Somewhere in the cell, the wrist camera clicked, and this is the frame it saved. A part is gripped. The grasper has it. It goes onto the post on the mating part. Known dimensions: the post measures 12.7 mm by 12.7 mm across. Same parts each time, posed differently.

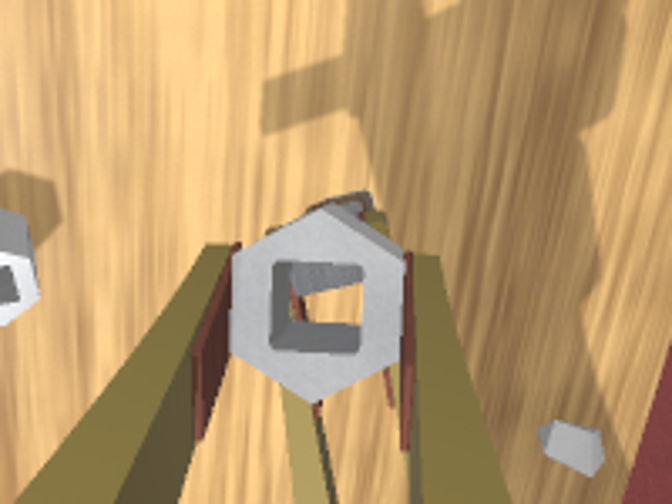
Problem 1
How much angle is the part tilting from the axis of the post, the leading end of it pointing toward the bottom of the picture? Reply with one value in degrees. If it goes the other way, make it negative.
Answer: 0
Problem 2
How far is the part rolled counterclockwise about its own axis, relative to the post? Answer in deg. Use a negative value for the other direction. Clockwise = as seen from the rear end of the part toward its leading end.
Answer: -16
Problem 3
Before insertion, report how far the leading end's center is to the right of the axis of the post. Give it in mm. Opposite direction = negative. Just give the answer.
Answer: 1.3
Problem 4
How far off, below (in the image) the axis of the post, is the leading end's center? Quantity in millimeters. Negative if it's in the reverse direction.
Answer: 5.0
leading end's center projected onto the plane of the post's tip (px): (329, 283)

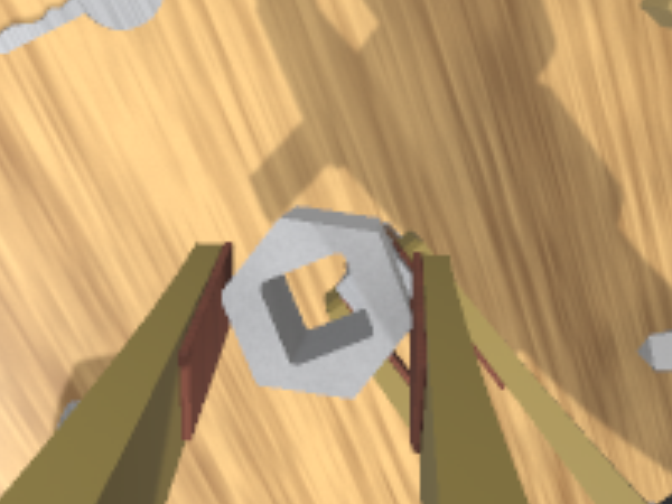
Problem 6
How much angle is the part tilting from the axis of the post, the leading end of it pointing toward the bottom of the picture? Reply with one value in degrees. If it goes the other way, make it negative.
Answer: -3
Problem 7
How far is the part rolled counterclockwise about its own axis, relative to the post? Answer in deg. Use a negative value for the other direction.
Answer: -19
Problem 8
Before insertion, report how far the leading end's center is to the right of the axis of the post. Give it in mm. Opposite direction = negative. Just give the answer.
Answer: -9.1
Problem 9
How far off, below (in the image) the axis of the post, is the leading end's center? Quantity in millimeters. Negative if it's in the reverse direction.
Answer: -3.2
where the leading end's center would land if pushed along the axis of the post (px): (333, 274)

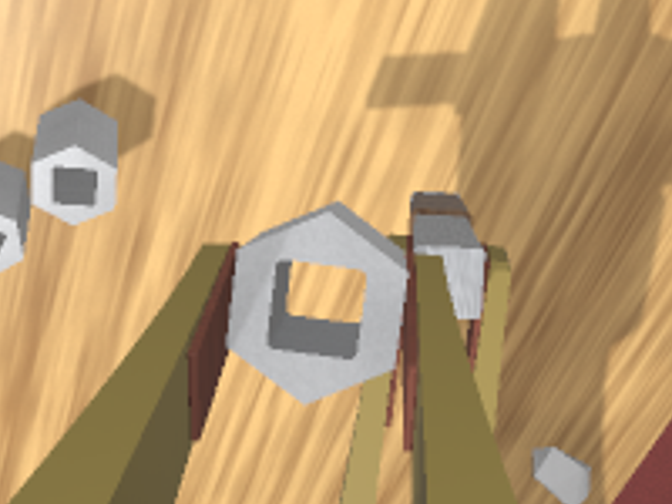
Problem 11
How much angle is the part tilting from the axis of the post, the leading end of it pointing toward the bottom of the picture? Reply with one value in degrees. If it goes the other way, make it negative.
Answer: 1
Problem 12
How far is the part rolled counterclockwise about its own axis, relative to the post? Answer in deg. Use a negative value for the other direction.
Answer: -5
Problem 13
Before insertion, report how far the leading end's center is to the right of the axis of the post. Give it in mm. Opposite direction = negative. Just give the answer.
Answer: -20.6
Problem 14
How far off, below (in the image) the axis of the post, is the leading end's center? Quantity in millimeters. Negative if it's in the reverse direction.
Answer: -0.9
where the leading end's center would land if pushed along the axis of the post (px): (331, 276)

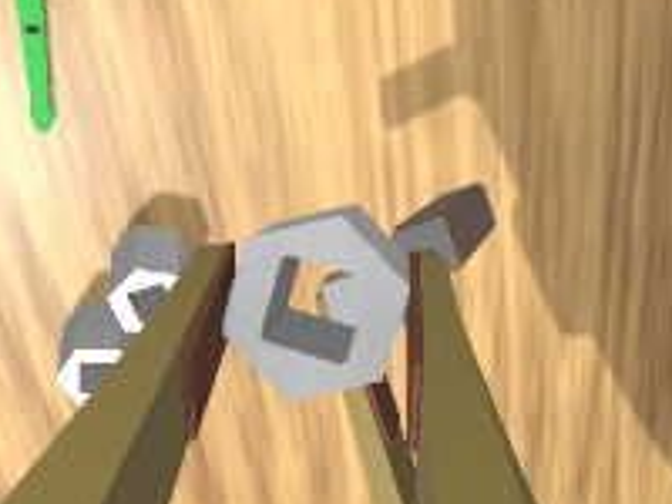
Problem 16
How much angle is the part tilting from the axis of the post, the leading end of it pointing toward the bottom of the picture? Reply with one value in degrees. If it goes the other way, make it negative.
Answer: 4
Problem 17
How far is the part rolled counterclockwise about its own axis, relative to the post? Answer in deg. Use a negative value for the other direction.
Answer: -36
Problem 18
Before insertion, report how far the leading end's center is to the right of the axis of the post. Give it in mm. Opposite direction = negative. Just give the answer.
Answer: -1.4
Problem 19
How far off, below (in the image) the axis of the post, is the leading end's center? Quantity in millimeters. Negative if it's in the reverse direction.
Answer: -7.8
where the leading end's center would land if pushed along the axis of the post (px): (354, 266)

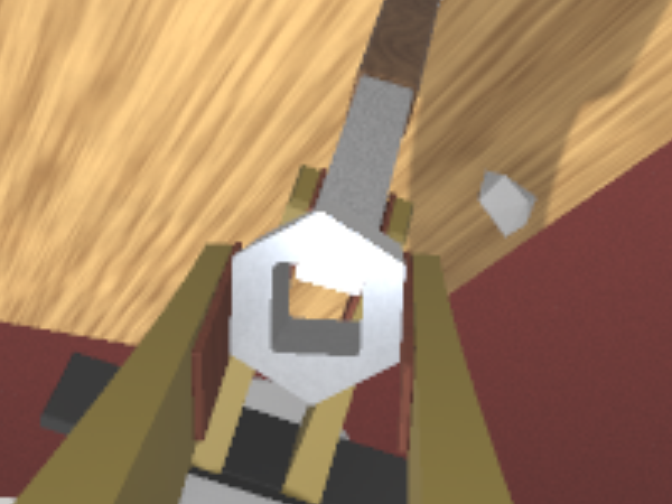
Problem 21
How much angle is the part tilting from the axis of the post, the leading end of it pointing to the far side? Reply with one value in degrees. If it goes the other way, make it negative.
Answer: 28
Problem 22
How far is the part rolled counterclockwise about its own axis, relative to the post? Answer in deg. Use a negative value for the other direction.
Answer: 13
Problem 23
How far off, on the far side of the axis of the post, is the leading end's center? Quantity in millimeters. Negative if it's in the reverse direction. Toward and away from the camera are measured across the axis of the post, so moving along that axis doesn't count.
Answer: -4.2
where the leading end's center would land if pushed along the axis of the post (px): (340, 242)

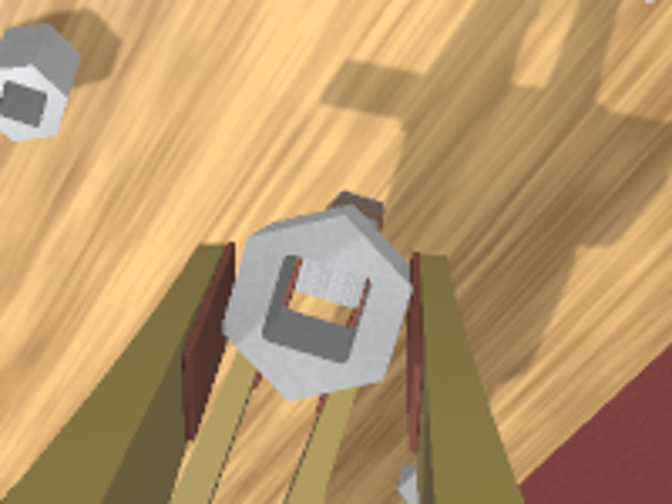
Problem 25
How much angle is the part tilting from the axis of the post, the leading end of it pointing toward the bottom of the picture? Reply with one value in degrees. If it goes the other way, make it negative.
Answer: 0
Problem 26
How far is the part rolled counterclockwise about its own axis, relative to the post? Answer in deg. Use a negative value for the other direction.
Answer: 0
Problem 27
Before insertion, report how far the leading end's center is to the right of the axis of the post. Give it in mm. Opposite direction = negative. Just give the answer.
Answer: 0.0
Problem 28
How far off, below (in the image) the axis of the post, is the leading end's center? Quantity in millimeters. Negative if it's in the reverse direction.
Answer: -0.1
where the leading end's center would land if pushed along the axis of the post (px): (335, 268)

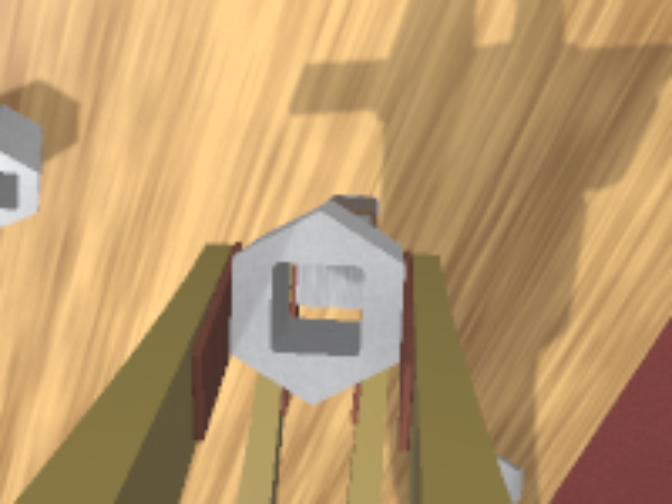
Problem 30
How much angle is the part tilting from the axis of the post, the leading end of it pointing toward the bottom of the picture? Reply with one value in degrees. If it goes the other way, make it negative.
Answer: 0
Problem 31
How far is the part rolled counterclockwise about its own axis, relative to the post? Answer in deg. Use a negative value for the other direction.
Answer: 0
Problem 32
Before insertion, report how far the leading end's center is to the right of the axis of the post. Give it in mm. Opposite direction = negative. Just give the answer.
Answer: 0.0
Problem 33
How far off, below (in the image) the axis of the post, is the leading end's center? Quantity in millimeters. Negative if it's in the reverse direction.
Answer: 0.0
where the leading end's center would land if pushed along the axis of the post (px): (331, 273)

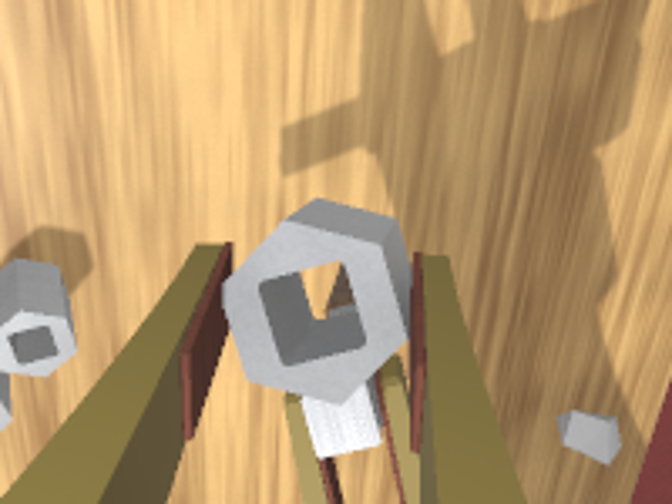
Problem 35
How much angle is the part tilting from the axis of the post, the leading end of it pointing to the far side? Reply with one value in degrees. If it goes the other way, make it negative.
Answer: 1
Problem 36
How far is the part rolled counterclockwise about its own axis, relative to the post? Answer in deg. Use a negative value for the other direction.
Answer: 2
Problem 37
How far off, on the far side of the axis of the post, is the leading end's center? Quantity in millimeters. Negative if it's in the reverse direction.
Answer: -29.4
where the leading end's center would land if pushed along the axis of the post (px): (343, 264)
